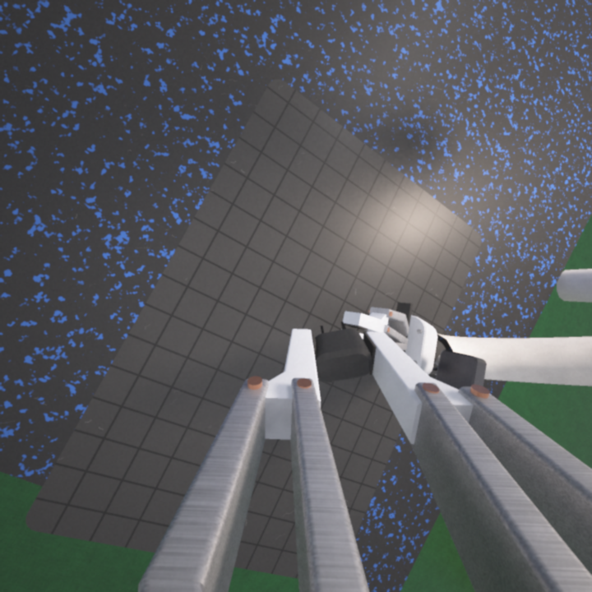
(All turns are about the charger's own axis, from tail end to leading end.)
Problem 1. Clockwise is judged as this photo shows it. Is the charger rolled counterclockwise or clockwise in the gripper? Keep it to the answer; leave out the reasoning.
counterclockwise
